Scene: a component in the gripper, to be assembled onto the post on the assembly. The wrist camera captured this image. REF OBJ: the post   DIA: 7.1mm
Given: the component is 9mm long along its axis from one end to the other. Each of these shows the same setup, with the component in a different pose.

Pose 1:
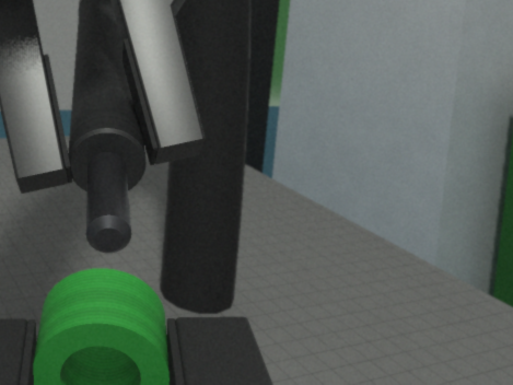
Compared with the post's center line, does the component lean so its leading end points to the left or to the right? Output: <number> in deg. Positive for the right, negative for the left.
3

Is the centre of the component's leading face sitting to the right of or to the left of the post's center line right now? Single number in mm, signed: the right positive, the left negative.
-1.0

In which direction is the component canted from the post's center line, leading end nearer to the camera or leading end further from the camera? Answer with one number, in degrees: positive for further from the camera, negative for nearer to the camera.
0

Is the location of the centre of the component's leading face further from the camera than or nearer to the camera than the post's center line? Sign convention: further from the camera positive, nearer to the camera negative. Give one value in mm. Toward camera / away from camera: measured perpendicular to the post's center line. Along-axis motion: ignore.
-1.4
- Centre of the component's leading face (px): [103, 317]
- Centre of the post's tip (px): [108, 240]

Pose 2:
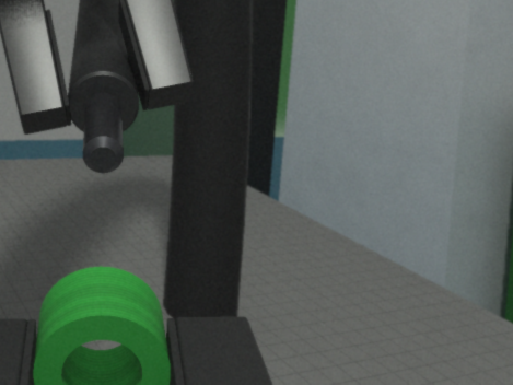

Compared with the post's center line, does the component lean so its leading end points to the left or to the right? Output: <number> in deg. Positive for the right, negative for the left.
-1

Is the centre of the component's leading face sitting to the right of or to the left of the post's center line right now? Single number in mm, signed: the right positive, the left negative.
-0.3

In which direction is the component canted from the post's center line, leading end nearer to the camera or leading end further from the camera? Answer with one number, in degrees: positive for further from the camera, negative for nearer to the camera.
2

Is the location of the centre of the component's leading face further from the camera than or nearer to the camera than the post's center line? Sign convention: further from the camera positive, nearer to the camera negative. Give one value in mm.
6.5
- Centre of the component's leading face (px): [100, 319]
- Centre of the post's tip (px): [103, 158]

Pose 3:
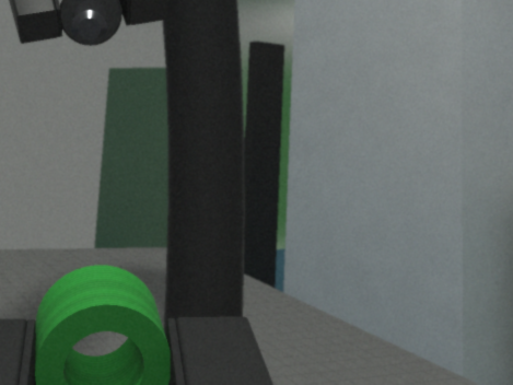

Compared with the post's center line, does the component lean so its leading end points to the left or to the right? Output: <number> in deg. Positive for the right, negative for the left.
-5

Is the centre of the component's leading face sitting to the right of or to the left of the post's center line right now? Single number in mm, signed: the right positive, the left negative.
2.4

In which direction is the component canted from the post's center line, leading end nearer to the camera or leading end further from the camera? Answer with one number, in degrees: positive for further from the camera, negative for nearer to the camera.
0

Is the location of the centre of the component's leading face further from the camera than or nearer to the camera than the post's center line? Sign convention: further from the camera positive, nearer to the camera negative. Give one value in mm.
30.7
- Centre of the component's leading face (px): [97, 322]
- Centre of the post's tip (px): [89, 28]

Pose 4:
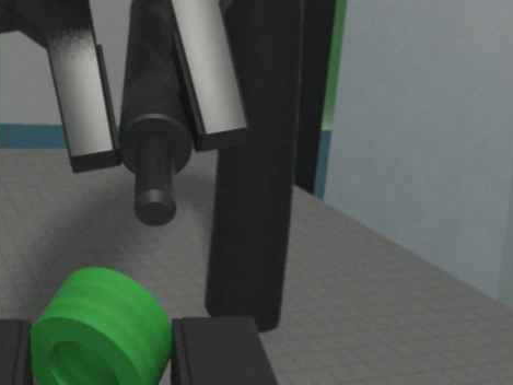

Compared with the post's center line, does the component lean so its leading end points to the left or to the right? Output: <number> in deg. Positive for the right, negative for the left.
22

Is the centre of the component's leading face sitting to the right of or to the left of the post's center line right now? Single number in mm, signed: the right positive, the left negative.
-5.1

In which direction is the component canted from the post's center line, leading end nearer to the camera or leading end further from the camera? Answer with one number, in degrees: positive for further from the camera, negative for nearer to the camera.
-3

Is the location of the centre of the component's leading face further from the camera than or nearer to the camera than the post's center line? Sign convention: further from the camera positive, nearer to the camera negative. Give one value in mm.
-1.4
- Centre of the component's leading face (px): [116, 319]
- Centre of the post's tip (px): [155, 213]

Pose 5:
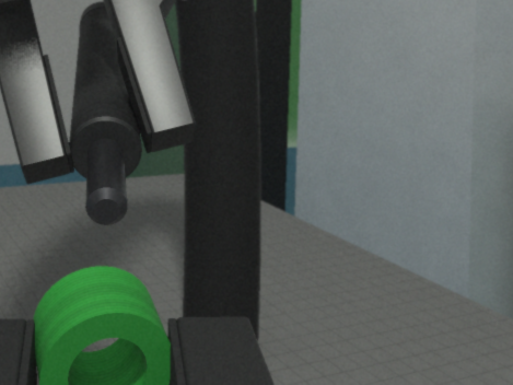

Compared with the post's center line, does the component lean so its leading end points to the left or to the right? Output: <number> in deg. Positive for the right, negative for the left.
-11

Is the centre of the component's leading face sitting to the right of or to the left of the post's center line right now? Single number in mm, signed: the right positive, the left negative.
-2.0

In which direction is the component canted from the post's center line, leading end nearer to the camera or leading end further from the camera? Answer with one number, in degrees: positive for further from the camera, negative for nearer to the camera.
2

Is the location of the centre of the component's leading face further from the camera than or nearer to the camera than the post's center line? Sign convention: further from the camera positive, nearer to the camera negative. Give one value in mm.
-0.1
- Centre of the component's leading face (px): [93, 320]
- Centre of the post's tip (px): [106, 210]

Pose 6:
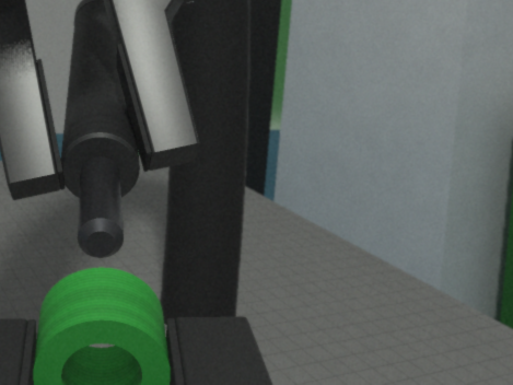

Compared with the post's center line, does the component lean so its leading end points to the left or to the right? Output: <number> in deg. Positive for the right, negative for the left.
0

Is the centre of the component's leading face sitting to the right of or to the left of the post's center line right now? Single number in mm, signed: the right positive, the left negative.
0.0

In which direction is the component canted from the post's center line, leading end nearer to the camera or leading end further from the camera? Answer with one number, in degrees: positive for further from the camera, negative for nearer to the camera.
0

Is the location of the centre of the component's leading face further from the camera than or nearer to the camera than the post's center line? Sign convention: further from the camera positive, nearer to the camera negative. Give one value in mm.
0.0
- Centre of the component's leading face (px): [101, 318]
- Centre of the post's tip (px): [100, 243]

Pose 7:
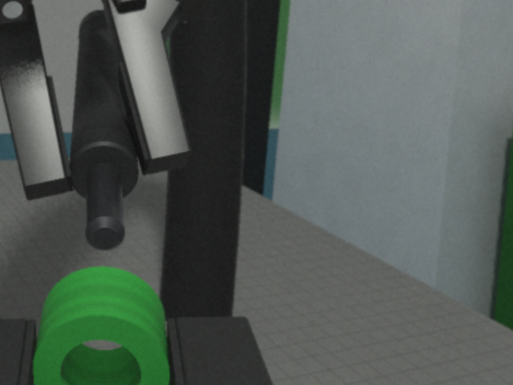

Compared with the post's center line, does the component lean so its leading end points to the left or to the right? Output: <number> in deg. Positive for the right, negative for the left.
3

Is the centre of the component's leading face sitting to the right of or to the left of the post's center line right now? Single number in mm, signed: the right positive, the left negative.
-0.4

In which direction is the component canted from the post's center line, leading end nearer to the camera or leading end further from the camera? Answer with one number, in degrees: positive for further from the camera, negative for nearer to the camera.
3

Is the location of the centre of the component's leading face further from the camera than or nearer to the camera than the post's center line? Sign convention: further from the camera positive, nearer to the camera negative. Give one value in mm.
-9.6
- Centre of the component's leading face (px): [103, 319]
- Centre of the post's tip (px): [105, 238]
